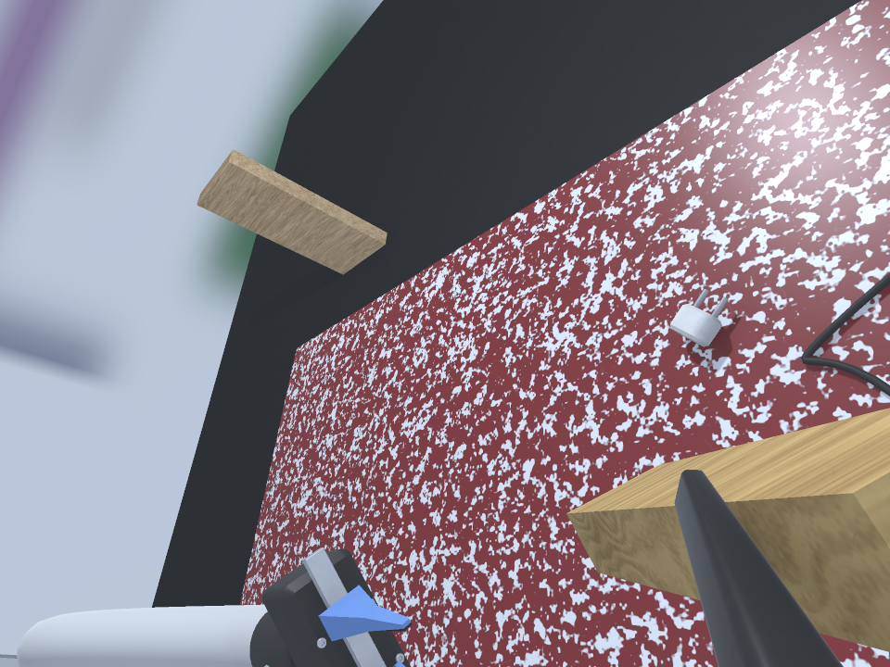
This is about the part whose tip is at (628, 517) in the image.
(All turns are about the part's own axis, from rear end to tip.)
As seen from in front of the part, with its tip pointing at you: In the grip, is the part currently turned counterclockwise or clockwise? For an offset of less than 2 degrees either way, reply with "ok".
Clockwise
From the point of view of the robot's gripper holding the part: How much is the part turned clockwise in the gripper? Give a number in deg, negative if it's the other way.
-27
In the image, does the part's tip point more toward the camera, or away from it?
Away
